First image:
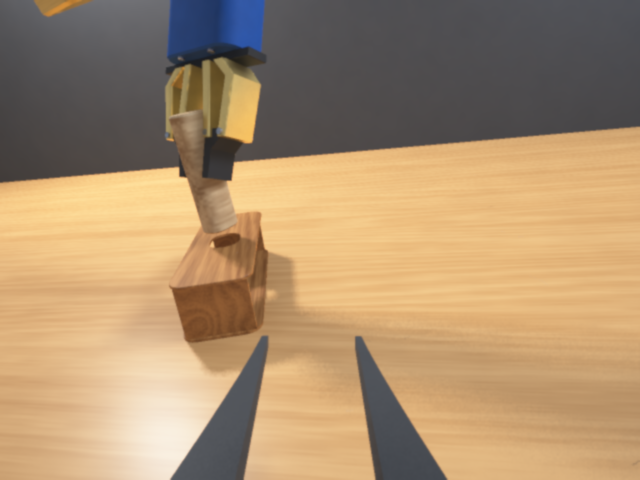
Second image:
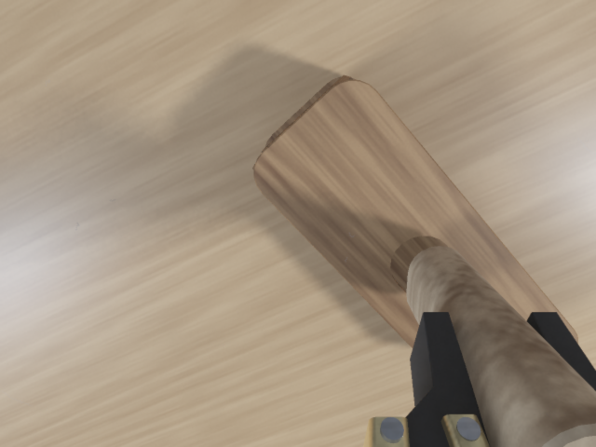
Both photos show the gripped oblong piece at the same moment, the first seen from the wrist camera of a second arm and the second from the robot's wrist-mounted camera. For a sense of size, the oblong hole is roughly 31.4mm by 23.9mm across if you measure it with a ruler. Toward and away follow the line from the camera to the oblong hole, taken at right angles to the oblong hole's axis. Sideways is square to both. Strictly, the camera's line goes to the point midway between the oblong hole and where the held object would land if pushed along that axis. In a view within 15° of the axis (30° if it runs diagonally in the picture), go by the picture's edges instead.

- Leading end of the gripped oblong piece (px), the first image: [221, 227]
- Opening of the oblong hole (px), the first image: [225, 240]
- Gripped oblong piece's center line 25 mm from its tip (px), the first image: [212, 197]
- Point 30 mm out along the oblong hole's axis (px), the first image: [217, 204]
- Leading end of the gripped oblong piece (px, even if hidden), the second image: [435, 282]
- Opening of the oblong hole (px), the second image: [427, 271]
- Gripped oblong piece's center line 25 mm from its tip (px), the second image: [459, 316]
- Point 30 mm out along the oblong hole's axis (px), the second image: [451, 313]
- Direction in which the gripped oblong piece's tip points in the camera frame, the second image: [0.00, -0.27, 0.96]
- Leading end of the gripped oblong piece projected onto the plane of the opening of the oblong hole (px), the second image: [427, 268]
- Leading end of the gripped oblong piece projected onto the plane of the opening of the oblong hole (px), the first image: [224, 240]

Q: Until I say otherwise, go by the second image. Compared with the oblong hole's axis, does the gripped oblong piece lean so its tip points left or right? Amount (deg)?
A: 3° left

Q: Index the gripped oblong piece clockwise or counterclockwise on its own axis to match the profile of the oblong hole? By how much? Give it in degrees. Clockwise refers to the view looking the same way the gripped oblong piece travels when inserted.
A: 42° counterclockwise

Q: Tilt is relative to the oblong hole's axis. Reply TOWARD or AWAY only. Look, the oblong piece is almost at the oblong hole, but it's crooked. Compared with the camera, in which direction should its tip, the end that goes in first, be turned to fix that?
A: TOWARD

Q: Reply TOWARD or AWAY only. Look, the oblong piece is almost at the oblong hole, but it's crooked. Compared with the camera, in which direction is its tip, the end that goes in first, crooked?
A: AWAY

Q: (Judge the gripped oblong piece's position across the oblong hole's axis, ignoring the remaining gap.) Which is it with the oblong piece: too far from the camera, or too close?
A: Too close to the camera, 1.3 mm.

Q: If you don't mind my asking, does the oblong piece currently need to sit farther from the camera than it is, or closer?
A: farther

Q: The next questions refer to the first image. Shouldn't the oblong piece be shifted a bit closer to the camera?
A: No

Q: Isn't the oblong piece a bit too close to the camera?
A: Yes

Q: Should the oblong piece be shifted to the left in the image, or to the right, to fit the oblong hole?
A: It should be shifted to the right.
